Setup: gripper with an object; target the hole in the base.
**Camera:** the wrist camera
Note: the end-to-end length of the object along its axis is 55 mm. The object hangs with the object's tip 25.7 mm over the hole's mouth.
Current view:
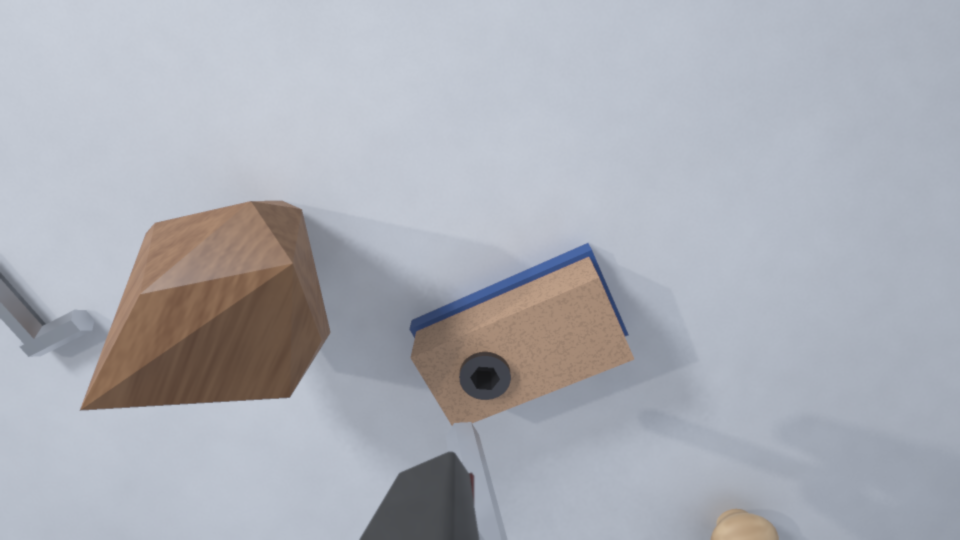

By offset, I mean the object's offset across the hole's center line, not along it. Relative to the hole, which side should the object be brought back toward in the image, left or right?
Right
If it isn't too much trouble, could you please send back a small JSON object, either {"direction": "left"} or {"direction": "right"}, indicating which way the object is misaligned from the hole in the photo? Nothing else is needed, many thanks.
{"direction": "left"}
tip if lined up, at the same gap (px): (485, 434)
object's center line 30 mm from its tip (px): (480, 517)
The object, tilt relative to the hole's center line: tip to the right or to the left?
left
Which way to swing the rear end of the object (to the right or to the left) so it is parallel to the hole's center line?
left
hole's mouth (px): (485, 378)
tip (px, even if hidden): (462, 434)
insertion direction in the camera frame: [0.01, -0.38, 0.92]
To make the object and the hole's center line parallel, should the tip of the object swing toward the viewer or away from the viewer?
toward
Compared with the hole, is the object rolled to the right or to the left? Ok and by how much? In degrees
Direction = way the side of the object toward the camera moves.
left, 2°
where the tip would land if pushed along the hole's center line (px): (465, 378)
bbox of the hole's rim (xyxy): [470, 366, 499, 389]
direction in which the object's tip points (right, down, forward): [-0.15, -0.30, 0.94]
